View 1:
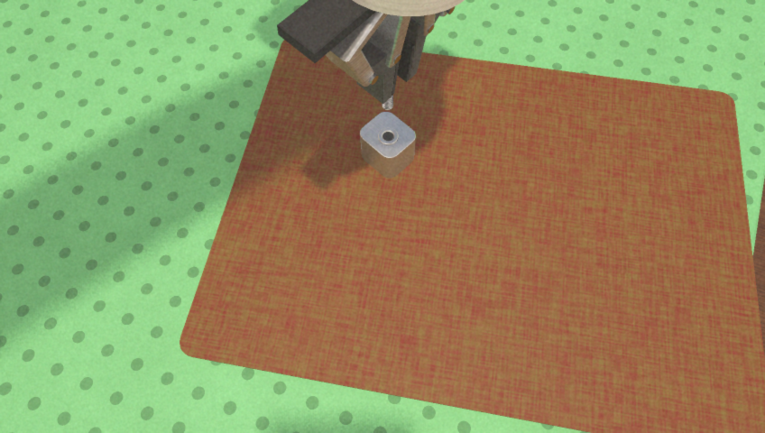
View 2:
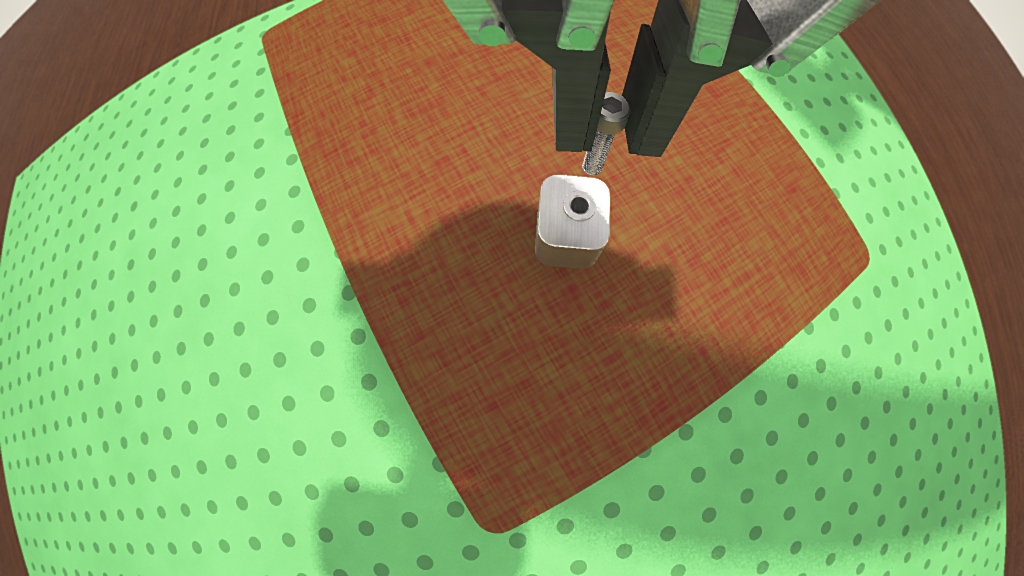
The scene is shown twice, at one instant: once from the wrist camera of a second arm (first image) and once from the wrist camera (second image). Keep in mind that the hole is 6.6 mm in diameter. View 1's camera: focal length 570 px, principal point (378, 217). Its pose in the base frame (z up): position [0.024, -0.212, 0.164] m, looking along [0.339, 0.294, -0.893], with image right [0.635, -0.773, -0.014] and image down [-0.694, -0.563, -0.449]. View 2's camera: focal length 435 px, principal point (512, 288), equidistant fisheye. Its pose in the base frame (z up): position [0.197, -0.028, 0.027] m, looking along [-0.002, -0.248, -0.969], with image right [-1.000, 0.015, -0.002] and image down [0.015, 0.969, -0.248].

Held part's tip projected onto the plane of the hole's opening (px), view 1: (387, 134)
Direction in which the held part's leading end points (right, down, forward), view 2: [0.00, 0.25, 0.97]
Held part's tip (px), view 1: (387, 105)
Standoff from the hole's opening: 27.2 mm
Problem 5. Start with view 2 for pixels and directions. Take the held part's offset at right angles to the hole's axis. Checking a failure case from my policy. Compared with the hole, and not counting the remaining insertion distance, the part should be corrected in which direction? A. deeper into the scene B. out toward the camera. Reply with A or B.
A
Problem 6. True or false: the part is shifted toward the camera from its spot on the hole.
True
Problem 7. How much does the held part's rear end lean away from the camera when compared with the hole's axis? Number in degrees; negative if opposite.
0
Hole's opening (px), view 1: (388, 135)
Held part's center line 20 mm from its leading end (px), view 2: (604, 128)
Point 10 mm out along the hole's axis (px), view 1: (388, 125)
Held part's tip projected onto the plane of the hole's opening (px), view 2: (579, 206)
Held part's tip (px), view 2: (592, 167)
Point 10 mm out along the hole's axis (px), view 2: (584, 191)
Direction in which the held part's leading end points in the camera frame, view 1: [0.01, 0.45, 0.89]
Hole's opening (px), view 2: (579, 204)
